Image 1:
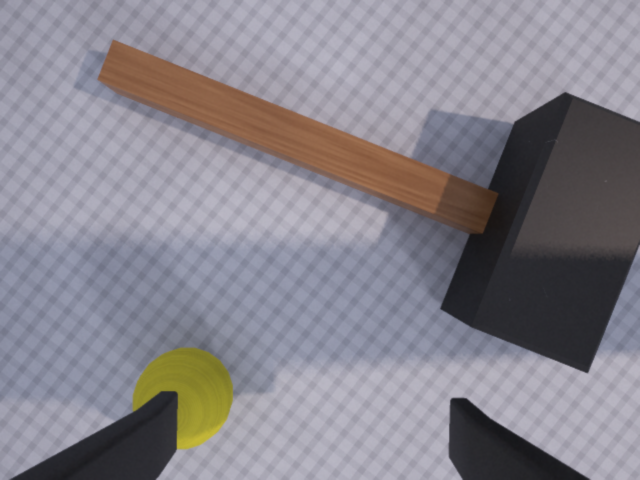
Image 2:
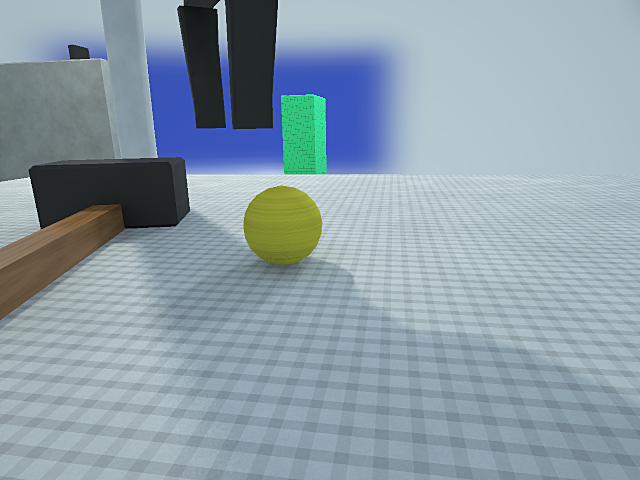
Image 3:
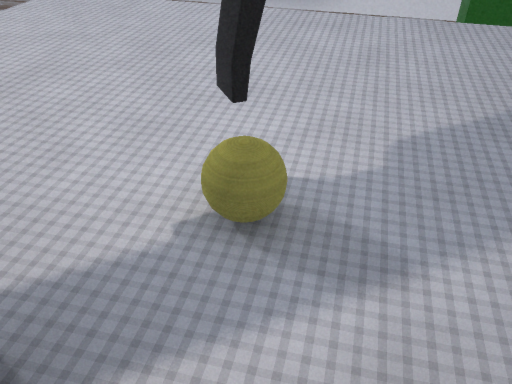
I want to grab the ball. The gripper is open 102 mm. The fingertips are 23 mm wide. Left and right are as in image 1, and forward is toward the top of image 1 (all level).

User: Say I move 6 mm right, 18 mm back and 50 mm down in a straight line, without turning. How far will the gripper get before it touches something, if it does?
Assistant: About 40 mm
